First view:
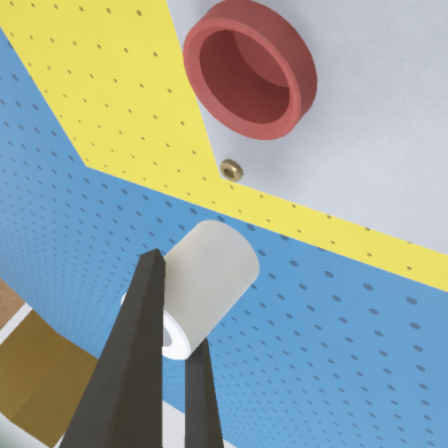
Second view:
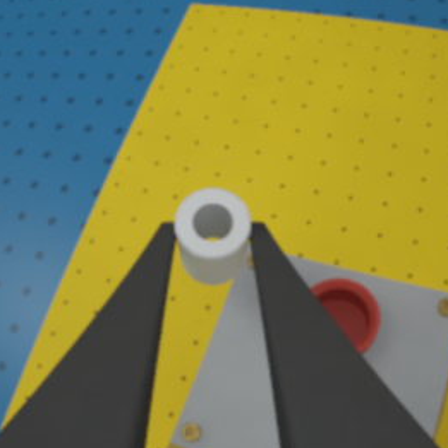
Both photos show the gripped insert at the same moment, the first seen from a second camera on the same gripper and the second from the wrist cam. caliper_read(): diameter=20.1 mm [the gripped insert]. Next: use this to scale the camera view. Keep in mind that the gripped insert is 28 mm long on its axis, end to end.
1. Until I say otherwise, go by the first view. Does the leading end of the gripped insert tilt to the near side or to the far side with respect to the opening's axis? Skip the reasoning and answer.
far side
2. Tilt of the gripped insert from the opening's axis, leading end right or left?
right
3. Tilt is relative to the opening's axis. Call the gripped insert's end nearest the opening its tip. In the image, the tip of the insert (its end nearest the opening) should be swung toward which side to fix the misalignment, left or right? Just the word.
left
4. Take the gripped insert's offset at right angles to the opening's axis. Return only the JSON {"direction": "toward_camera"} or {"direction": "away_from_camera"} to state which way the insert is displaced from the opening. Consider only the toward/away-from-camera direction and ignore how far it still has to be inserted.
{"direction": "away_from_camera"}
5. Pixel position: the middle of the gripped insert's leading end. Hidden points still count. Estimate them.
[225, 253]
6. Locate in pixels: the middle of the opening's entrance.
[237, 85]
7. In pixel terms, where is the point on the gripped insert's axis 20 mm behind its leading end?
[176, 304]
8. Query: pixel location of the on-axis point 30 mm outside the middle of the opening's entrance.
[140, 194]
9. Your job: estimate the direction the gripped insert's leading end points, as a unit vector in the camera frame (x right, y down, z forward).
[0.61, -0.62, 0.49]
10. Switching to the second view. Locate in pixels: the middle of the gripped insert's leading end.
[212, 254]
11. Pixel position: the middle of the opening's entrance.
[338, 317]
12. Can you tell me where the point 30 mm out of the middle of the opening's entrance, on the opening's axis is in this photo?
[342, 286]
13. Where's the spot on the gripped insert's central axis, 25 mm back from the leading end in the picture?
[212, 226]
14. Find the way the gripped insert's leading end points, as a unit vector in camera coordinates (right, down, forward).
[0.00, 0.47, 0.88]
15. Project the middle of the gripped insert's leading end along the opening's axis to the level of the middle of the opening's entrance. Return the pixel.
[219, 268]
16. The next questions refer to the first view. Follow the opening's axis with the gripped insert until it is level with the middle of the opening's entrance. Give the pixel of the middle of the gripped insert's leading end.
[251, 219]
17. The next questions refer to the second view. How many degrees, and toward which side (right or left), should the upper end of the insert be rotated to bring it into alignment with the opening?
9° to the left
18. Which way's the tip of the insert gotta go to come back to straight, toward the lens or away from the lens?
Toward
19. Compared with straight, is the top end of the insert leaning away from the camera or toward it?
Toward
